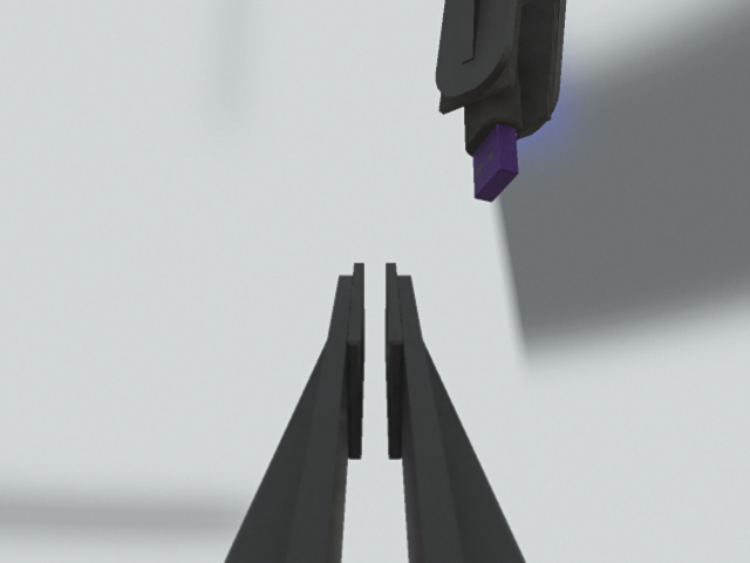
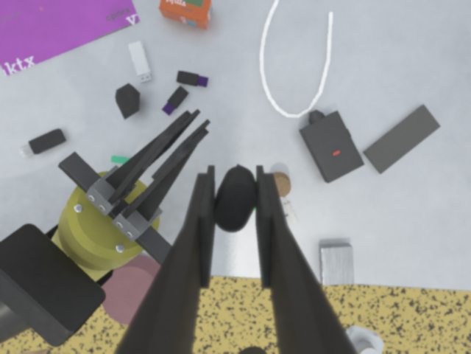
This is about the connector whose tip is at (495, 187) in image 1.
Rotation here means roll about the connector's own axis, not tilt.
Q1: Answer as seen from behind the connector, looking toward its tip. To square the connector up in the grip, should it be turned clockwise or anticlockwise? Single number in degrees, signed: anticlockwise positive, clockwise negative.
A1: +26
